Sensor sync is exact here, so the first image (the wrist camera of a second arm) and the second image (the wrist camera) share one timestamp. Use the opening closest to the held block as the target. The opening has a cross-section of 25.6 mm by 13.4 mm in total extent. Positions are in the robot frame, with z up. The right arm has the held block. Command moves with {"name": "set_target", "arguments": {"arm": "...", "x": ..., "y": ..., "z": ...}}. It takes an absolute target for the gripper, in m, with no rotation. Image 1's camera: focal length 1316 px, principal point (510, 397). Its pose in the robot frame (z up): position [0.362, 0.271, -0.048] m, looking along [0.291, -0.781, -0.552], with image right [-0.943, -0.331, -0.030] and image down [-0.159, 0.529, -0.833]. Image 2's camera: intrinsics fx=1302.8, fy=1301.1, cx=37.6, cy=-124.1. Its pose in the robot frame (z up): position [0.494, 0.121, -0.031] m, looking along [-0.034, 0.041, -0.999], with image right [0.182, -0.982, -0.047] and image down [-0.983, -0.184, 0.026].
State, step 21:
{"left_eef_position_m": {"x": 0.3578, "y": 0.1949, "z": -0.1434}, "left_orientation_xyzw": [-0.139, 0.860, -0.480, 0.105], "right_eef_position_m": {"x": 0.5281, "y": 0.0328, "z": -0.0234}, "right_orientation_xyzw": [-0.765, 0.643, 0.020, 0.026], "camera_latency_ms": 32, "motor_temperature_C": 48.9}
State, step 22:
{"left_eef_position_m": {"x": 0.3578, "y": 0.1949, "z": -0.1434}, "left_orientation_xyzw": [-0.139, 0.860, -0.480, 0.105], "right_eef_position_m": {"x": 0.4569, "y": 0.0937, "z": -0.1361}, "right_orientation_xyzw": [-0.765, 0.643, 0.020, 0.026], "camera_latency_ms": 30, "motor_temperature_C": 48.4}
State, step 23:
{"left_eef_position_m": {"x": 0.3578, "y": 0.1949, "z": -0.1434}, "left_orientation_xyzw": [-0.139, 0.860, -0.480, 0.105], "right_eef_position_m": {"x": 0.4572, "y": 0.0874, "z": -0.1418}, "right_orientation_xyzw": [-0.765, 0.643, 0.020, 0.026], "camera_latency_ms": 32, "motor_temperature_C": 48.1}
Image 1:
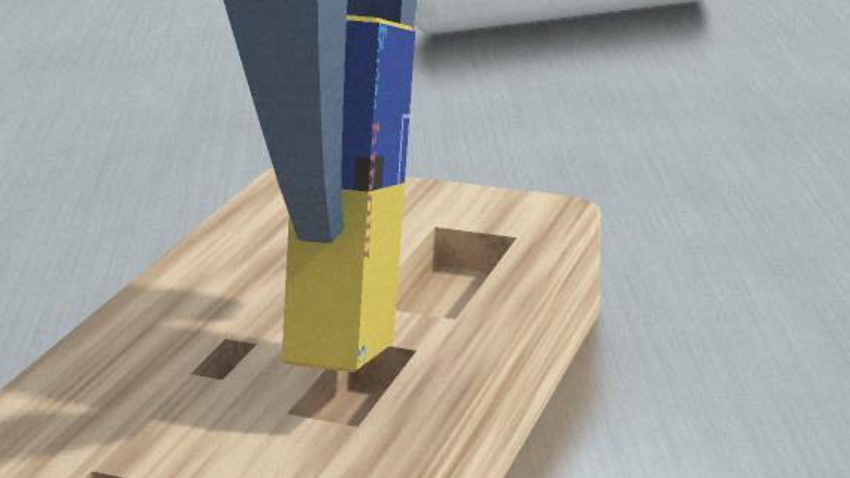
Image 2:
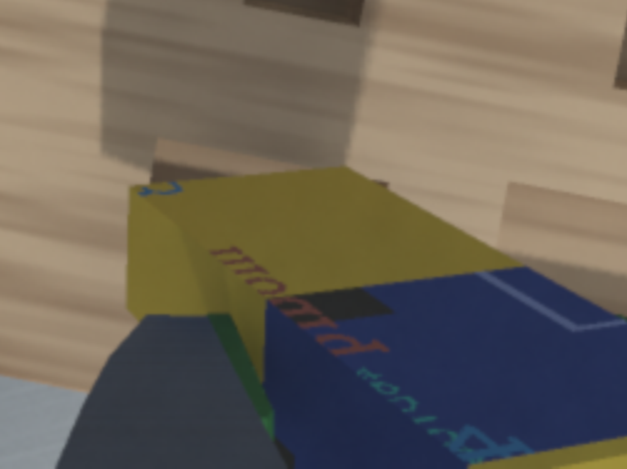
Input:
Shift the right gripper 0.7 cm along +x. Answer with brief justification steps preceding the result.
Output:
Now at {"x": 0.4572, "y": 0.0874, "z": -0.1418}
Move by {"x": 0.0070, "y": 0.0000, "z": 0.0000}
x: 0.4572 + 0.0070 = 0.4642
y: 0.0874 + 0.0000 = 0.0874
z: -0.1418 + 0.0000 = -0.1418
=> {"name": "set_target", "arguments": {"arm": "right", "x": 0.4642, "y": 0.0874, "z": -0.1418}}
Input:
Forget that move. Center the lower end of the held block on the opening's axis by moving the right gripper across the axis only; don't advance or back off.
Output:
{"name": "set_target", "arguments": {"arm": "right", "x": 0.4571, "y": 0.0837, "z": -0.1418}}
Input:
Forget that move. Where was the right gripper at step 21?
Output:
{"x": 0.5281, "y": 0.0328, "z": -0.0234}
